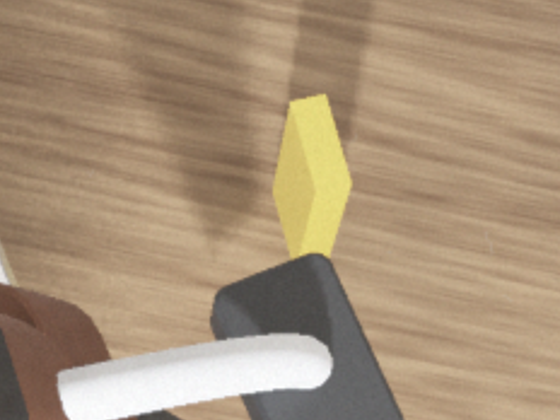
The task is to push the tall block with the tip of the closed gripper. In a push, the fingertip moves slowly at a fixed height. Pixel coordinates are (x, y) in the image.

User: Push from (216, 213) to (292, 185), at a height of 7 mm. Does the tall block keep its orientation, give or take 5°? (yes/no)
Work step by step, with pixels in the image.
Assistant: In the image, it goes mostly right.
The center of mass is at (309, 187). Projected to the push's height, it's at (300, 222).
The push's line passes above the center of mass.
Pushing right, above the center of mass, turns it clockwise.
Answer: no
